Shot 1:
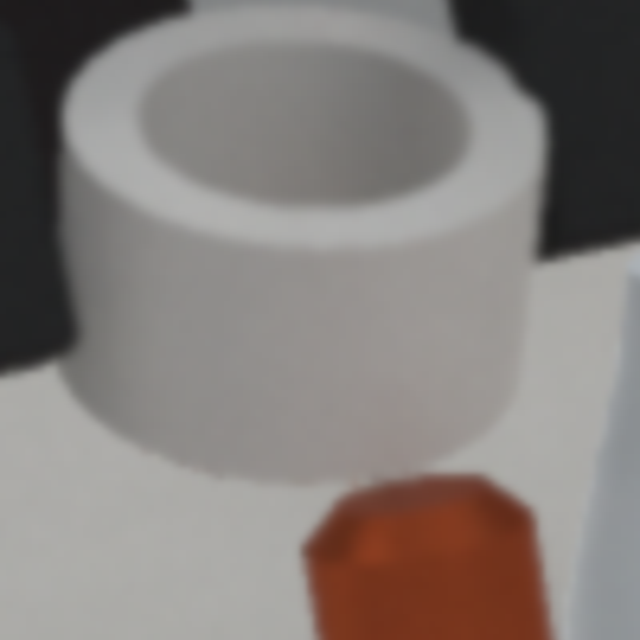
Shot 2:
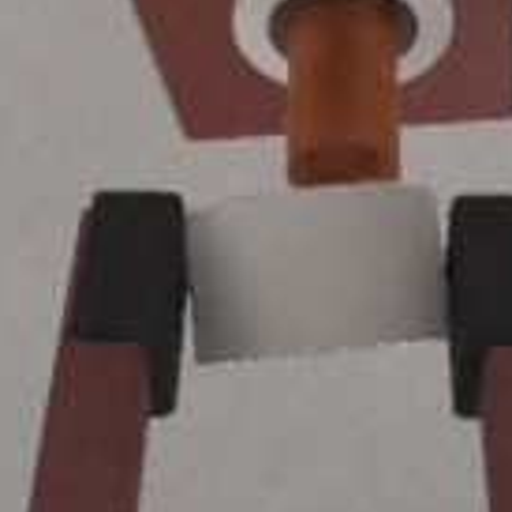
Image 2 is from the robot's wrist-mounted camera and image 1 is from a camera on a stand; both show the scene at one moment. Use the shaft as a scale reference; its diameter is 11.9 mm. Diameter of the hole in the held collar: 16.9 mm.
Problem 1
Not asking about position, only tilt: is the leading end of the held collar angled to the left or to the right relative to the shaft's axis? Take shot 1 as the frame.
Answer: Left

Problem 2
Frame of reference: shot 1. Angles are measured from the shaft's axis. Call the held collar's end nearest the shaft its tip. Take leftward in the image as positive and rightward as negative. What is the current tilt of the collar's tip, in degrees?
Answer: 12°

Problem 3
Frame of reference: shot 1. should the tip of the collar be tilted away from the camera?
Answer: no

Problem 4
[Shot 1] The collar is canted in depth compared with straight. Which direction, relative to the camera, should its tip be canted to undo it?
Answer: Toward the camera

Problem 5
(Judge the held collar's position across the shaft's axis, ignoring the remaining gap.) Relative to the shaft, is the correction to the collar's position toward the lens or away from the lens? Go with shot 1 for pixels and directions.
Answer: Toward the lens
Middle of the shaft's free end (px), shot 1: (411, 493)
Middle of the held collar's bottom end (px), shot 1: (286, 358)
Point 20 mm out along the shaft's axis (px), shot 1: (350, 107)
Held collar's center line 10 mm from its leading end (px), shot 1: (299, 192)
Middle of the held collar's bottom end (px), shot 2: (308, 204)
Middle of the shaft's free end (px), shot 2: (342, 191)
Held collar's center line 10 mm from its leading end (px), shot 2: (319, 309)
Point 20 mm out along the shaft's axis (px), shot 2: (343, 371)
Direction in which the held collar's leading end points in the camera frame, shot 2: [-0.11, -0.98, 0.15]
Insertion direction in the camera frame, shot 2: [0.01, -0.84, 0.54]
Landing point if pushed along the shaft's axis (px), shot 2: (309, 146)
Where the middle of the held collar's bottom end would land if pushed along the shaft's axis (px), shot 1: (306, 478)

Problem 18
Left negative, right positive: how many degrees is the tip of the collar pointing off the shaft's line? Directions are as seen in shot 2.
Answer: -6°

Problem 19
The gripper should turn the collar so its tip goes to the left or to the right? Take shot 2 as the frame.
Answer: So the tip goes to the right.
